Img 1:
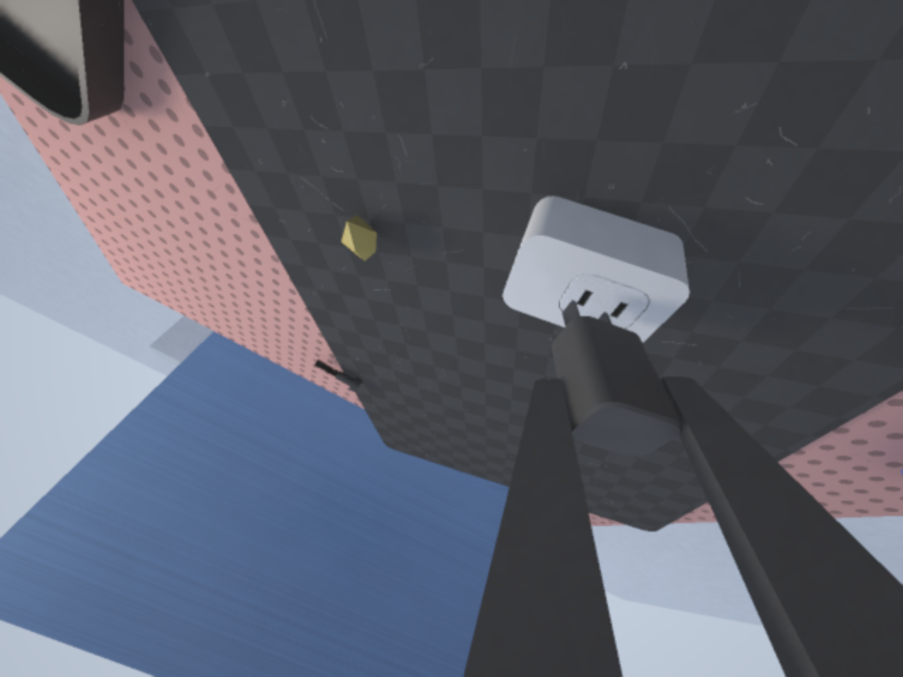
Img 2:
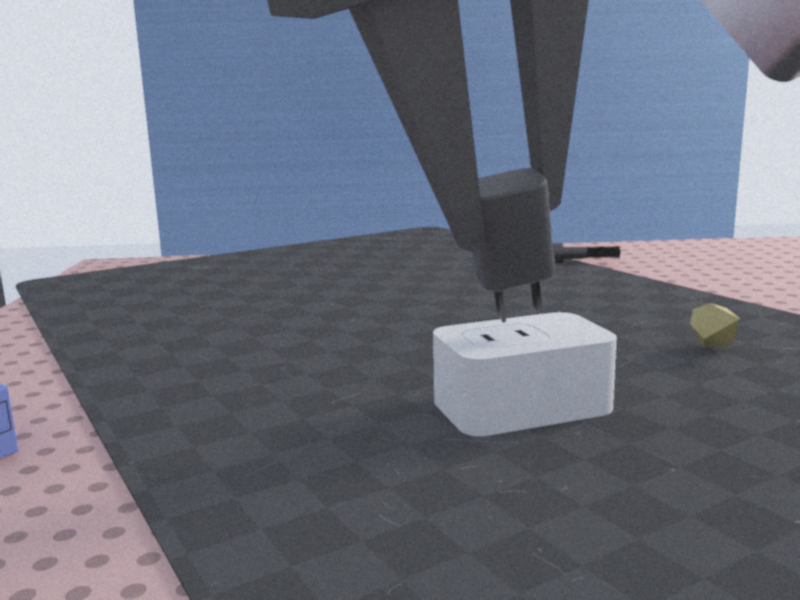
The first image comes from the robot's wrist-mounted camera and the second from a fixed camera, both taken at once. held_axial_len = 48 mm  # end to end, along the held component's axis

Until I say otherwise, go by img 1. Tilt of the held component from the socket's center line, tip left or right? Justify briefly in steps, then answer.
Tip at (584, 312)
30 mm back along its center line: (605, 377)
If it were straight, that would be at (574, 382)
The difference has a component of 30.2 px right
At about 3.74 px/mm, that's 30.2 / 3.74 = 8.1 mm
Its tail end leans asin(8.1 / 30) = 16° that way, so its tip points left
Answer: Left

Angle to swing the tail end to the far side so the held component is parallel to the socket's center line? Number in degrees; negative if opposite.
5

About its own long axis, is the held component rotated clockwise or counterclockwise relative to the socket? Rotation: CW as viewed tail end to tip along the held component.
Clockwise

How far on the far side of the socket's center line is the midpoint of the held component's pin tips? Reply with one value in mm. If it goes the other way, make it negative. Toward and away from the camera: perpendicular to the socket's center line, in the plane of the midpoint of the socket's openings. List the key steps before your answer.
Img 1: tip at (584, 312), socket at (601, 304)
Img 2: tip at (519, 314), socket at (505, 335)
Let g be the gap along the axis, d the offset away from img 1's camera, and s the offset to the right in img 1
s ≈ -5.3 mm
In img 1 it looks 3.0 mm out along the axis: 0.67 g + 0.74 d + 0.02 s = 3.0
In img 2 it looks 7.2 mm out along the axis: 0.95 g + 0.21 d - 0.23 s = 7.2
Solving: g = 6.7 mm, d = -1.9 mm
Answer: -1.9

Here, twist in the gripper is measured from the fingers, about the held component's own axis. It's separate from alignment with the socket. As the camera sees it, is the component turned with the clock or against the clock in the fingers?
with
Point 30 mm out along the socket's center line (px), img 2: (505, 248)
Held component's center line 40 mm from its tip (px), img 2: (507, 206)
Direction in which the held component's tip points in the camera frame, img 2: [0.17, 0.86, 0.49]
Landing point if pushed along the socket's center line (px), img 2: (519, 333)
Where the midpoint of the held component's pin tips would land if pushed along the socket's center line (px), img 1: (586, 299)
